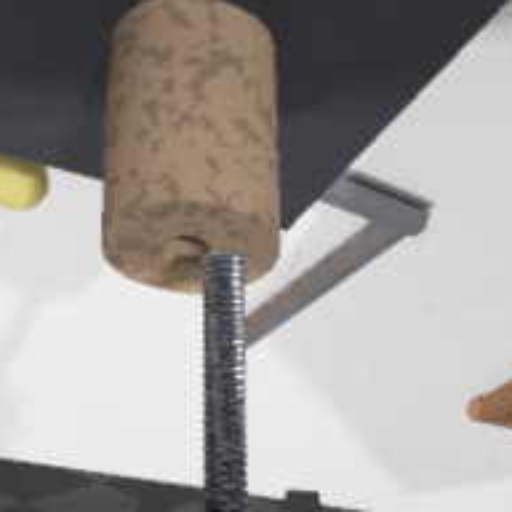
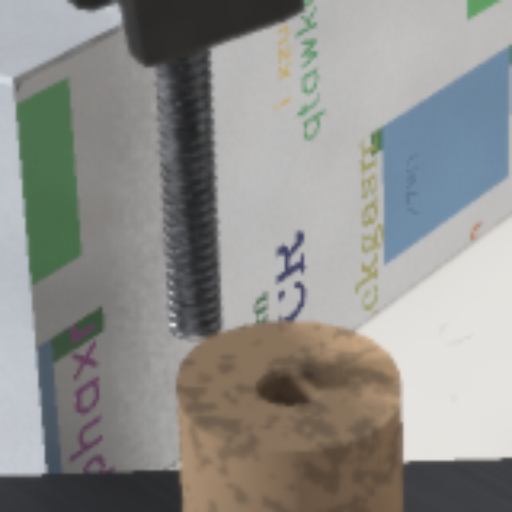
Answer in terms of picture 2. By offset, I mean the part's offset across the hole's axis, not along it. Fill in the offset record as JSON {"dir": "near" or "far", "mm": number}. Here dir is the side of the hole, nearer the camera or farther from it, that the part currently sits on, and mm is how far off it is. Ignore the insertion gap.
{"dir": "far", "mm": 1}

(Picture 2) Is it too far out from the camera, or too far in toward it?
Too far out from the camera, 1 mm.

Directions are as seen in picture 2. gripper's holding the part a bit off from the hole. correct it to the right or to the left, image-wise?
to the right

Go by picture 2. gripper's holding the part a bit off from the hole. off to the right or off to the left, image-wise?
to the left
